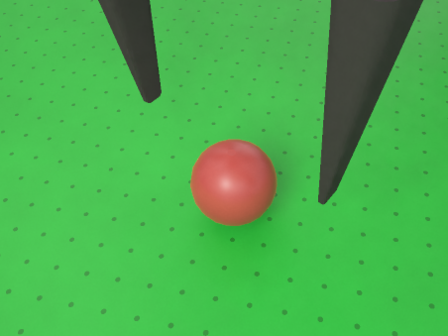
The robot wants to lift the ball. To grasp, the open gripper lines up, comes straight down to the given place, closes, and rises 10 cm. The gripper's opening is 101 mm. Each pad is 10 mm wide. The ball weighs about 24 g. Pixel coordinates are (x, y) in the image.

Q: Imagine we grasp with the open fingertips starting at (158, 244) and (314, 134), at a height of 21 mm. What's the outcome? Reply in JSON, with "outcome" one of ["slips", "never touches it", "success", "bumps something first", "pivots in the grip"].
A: {"outcome": "success"}
